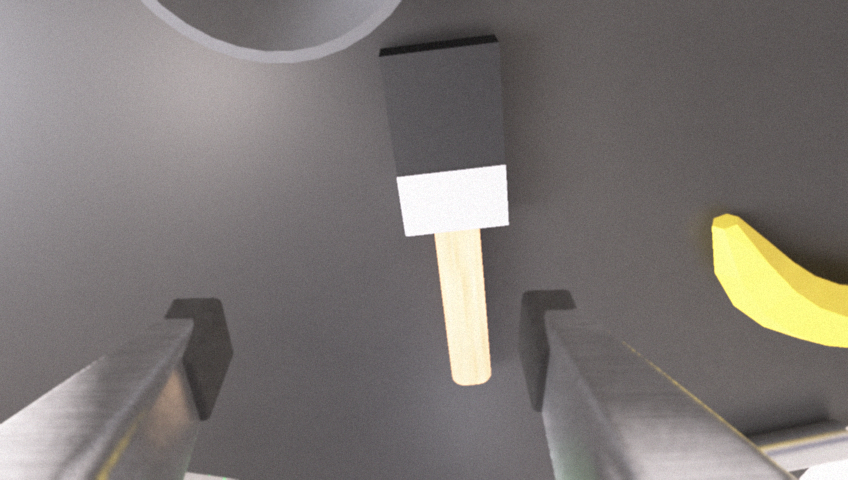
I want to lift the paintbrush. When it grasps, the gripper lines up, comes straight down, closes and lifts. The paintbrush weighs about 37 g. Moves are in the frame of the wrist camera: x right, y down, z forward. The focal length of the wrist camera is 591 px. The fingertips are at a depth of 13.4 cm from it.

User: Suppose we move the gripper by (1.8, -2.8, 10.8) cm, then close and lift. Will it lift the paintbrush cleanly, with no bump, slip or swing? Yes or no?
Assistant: Yes

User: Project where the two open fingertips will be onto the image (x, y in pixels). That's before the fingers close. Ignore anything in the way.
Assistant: (358, 219) and (519, 215)

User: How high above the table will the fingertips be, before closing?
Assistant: 0.4 cm

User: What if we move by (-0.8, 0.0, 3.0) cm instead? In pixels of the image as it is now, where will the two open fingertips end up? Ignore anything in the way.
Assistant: (233, 311) and (472, 305)

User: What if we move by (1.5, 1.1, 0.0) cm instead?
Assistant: (294, 376) and (584, 368)

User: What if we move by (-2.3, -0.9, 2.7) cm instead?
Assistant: (178, 277) and (420, 272)
